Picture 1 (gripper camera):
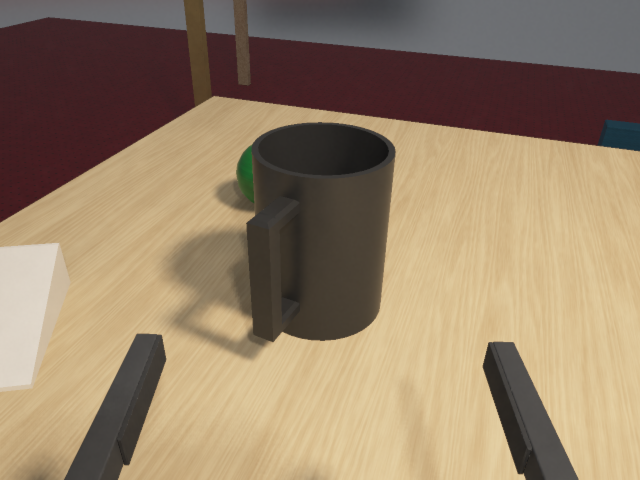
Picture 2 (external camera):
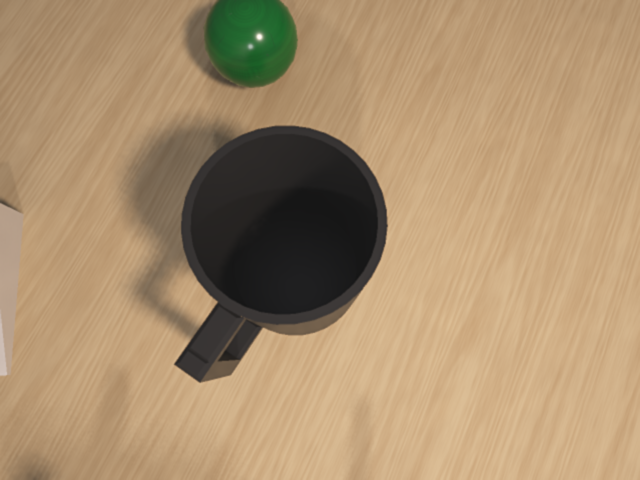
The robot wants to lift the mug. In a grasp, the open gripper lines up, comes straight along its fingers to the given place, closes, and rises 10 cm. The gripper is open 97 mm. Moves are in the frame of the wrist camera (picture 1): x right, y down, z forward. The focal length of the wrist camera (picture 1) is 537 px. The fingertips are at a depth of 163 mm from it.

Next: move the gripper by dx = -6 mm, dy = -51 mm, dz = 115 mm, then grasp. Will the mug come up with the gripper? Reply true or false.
true

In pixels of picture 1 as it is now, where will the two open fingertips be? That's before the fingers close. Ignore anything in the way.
[217, 204] and [405, 208]

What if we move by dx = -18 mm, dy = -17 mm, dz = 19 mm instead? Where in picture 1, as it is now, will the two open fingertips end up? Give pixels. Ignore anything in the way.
[127, 286] and [414, 292]
